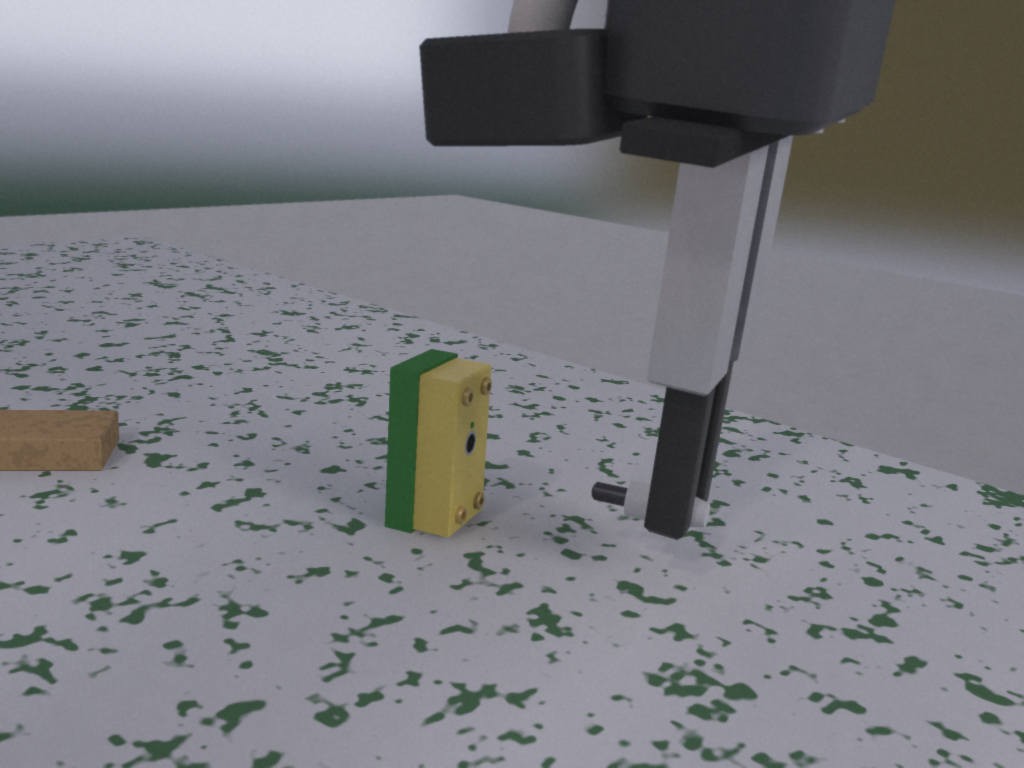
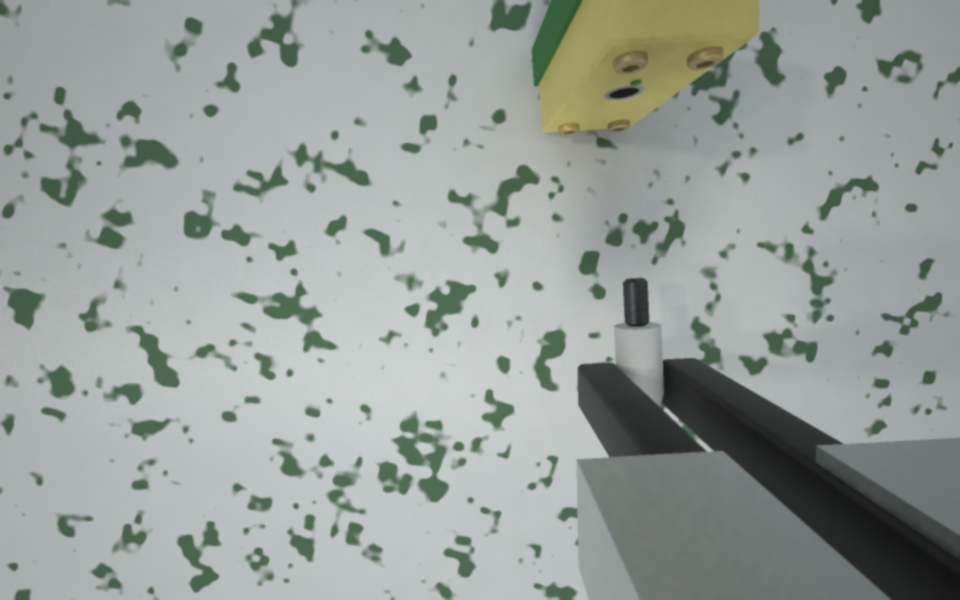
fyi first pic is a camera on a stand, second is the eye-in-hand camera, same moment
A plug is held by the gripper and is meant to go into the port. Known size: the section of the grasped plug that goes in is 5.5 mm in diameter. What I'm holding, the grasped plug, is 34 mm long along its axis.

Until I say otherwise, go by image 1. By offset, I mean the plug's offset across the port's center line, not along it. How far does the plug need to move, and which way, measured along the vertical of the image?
5.9 mm toward the top

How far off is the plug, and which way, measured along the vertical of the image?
5.9 mm toward the bottom

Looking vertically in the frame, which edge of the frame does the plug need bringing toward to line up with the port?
The top edge

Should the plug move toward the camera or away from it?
toward

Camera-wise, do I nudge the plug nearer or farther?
nearer

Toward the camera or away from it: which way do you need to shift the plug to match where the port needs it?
Toward
